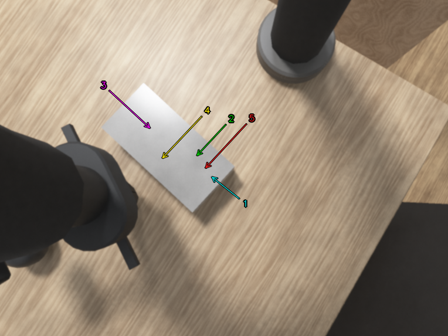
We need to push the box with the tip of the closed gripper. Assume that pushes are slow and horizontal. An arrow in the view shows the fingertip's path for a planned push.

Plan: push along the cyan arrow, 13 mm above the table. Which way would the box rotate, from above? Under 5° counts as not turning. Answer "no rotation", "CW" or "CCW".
no rotation
